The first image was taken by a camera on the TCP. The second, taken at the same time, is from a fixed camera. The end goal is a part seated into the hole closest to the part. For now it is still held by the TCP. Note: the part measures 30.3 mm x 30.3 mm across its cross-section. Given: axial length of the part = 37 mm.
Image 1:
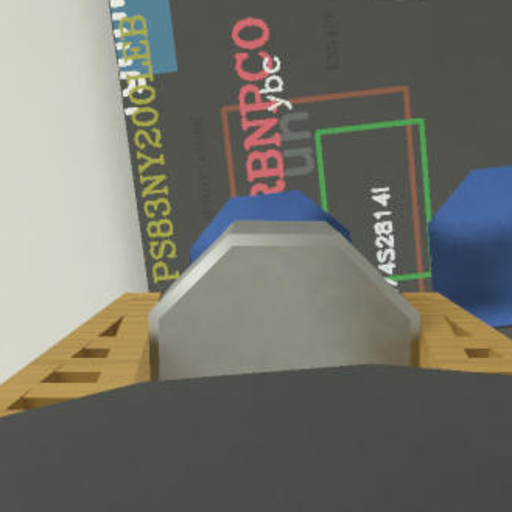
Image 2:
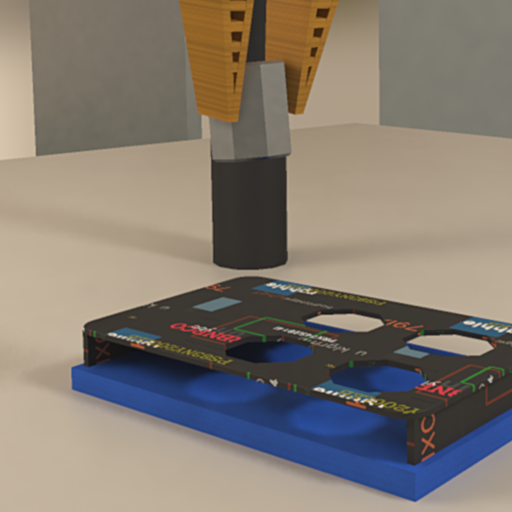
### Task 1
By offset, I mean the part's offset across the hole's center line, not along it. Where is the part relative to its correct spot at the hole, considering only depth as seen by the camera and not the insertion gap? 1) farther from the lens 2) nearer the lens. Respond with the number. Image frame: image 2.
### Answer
1
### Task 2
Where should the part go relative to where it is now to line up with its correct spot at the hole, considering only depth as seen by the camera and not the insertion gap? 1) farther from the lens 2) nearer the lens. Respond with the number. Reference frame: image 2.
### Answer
2
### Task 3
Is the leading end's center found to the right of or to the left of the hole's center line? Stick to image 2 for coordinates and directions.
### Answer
Left
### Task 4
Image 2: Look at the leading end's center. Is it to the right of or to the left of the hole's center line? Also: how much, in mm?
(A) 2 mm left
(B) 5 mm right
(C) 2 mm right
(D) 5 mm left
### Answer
D
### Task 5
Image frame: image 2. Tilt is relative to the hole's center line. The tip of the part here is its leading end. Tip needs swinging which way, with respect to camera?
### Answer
Away from the camera.
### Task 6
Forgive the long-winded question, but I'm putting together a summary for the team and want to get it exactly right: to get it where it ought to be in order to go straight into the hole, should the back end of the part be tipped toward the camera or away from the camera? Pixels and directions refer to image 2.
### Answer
Toward
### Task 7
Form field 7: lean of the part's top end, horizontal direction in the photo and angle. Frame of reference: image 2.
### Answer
Left, 4°
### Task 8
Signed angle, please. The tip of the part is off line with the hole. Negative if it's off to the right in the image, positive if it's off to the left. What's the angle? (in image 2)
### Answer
-4°
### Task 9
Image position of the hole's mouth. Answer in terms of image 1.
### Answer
[273, 274]
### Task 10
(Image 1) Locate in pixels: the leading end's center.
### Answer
[279, 325]
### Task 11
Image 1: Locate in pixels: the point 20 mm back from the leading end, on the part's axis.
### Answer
[281, 347]
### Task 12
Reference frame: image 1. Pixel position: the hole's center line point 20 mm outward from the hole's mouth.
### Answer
[275, 293]
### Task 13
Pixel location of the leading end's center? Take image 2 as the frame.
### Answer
[252, 157]
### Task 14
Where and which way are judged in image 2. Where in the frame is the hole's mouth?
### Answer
[268, 348]
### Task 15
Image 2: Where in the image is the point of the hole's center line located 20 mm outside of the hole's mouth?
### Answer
[267, 298]
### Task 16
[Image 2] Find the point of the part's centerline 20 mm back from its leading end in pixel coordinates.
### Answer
[248, 106]
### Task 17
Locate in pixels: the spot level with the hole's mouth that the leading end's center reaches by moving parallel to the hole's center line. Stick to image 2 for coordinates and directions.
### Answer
[256, 345]
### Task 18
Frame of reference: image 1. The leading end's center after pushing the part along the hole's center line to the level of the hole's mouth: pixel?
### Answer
[270, 245]
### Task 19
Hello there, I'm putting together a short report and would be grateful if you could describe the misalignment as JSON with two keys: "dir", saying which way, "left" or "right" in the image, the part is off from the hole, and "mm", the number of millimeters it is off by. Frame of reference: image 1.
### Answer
{"dir": "left", "mm": 1}
